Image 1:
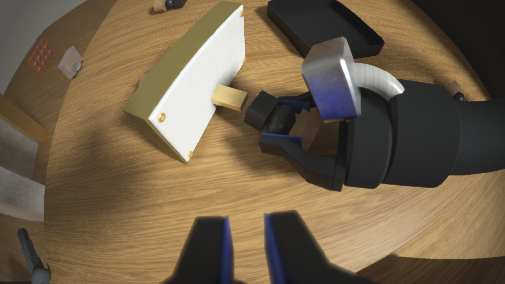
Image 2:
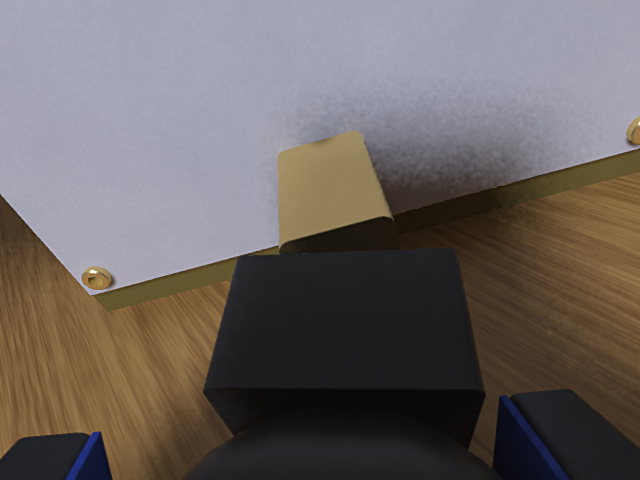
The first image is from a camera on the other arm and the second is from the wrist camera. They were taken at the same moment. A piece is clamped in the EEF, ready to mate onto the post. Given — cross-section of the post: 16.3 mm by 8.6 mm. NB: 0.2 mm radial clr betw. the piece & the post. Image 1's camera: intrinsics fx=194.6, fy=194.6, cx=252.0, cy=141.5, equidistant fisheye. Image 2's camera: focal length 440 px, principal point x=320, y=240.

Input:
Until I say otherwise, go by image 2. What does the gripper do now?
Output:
Tilt the piece's tail end 10 deg right and 6 deg to the near side, pivoting on its leading end. Twist it 8 deg counterclockwise, as seen from its tail end. Shift the piece 1.2 mm to the near side. Then guide it straight on.
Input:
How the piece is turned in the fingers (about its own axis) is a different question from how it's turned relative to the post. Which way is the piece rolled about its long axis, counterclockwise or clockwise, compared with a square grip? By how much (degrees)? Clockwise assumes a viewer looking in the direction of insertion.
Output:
counterclockwise, 7 deg
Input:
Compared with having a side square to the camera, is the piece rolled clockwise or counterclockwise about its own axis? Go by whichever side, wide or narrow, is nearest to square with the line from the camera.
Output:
counterclockwise
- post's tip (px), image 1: x=244, y=102
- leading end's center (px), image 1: x=252, y=105
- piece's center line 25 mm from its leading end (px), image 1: x=280, y=121
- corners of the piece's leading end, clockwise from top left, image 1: x=262, y=89, x=258, y=103, x=243, y=122, x=245, y=108
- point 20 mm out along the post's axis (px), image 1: x=267, y=109
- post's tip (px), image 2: x=340, y=252
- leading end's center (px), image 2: x=348, y=296
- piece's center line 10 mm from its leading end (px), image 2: x=347, y=369
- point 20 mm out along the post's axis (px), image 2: x=364, y=376
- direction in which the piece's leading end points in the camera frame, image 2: [0.07, -0.72, 0.69]
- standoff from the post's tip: 7.4 mm
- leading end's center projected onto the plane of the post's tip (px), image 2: x=341, y=258
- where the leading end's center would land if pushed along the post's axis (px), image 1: x=244, y=103
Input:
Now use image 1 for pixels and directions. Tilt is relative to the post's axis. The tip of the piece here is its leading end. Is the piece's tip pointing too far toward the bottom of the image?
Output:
No
